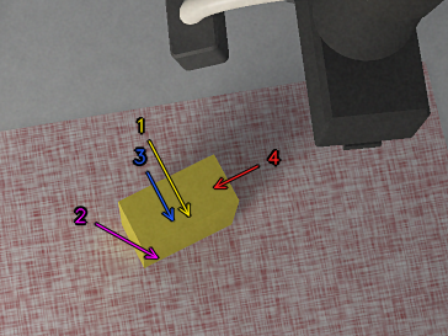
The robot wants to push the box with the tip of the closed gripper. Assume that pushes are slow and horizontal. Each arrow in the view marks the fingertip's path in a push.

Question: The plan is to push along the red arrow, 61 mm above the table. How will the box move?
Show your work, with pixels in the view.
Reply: The push goes from [257, 166] to [215, 187].
In the view, it goes mostly left.
The center of mass is at [177, 213]. Projected to the push's height, it's at [178, 205].
The push's line passes through the center of mass.
Pushing left, through the center of mass, slides it with almost no turn.
Answer: It slides along with almost no turn.
